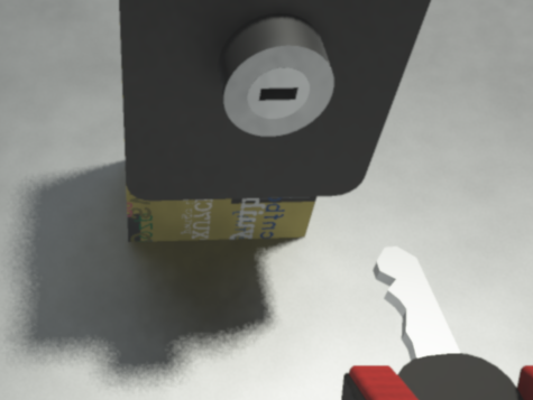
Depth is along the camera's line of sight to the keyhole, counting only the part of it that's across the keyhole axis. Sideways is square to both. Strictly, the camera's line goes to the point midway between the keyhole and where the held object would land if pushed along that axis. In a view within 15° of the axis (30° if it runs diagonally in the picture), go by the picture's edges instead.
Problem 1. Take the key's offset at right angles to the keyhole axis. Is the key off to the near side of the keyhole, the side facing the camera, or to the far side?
far
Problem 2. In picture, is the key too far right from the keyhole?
Yes
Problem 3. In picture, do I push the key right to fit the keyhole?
No
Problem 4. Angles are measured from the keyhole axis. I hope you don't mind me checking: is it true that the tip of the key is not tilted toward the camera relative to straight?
No
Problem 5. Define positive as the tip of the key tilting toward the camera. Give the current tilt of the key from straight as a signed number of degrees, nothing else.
2
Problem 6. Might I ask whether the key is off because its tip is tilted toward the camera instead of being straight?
Yes
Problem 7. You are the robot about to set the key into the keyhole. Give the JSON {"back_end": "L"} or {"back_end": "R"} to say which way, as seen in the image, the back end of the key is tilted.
{"back_end": "R"}
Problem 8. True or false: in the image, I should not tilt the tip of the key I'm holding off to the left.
True
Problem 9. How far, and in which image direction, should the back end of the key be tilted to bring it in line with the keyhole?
4° to the left
